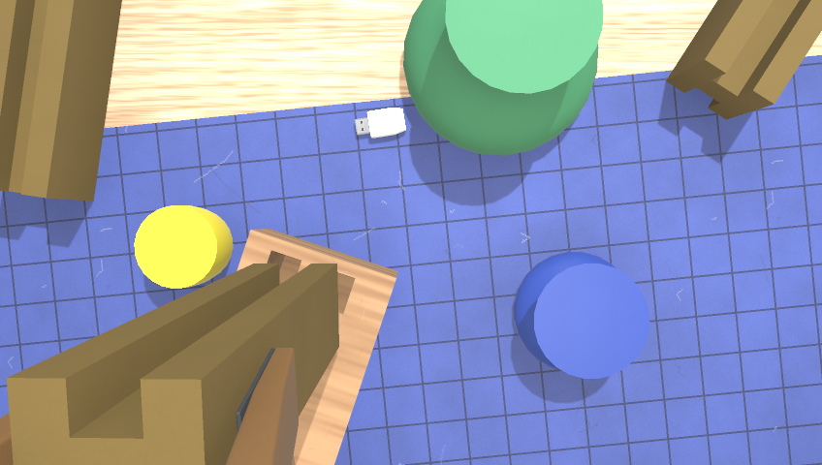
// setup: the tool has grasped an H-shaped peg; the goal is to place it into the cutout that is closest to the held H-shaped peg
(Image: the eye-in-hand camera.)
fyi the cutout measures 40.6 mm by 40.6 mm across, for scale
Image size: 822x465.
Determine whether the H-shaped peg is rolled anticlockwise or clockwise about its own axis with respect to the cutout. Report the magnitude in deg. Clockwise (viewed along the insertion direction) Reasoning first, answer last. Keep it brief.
Across its tip, its midline runs from (295, 263) to (297, 346)
Matched to the cutout, that would run from (308, 265) to (284, 344)
So it's rolled about 19° anticlockwise
=> 19° anticlockwise
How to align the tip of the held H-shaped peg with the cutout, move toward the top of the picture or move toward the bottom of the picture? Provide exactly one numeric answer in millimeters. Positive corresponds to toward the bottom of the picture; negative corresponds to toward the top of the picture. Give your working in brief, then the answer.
Tip at (296, 305), cutout at (299, 306)
Gap along the axis ≈ 8.8 mm
Pushed straight in, it lands at (300, 302)
Its miss has a component of 3.8 px toward the top of the picture
Scale that way ≈ 2.17 px/mm
Offset = 3.8 / 2.17 = 1.8 mm
=> 1.8
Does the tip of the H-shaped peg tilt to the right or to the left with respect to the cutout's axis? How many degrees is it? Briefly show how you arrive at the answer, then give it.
Tip at (296, 305)
50 mm back along its center line: (260, 337)
If it were straight, that would be at (267, 326)
The difference has a component of 7.1 px to the left
At about 2.84 px/mm, that's 7.1 / 2.84 = 2.5 mm
Its tail end leans asin(2.5 / 50) = 3° that way, so its tip points to the right
=> 3° right
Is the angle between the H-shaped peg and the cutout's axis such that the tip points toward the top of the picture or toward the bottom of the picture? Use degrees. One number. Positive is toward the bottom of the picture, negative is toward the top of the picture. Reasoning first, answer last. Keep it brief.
Tip at (296, 305)
50 mm back along its center line: (260, 337)
If it were straight, that would be at (267, 326)
The difference has a component of 11.3 px toward the bottom of the picture
At about 2.84 px/mm, that's 11.3 / 2.84 = 4.0 mm
Its tail end leans asin(4.0 / 50) = 5° that way, so its tip points toward the top of the picture
=> -5
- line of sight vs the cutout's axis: 14°
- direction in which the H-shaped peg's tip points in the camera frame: [0.05, -0.09, 0.99]
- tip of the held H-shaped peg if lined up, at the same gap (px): (295, 309)
